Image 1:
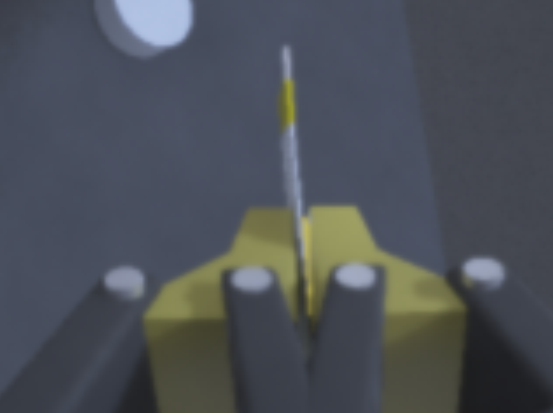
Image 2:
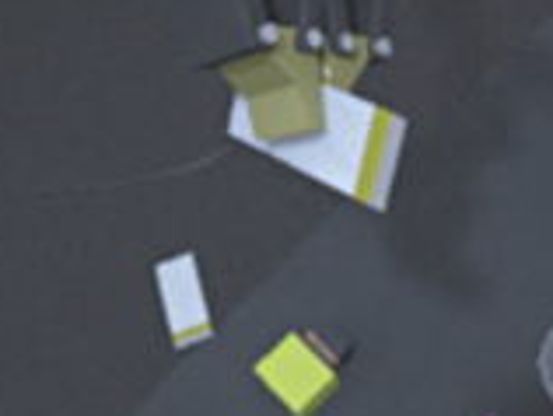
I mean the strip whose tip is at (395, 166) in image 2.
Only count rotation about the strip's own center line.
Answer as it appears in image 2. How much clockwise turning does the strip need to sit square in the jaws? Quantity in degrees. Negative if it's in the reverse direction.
4
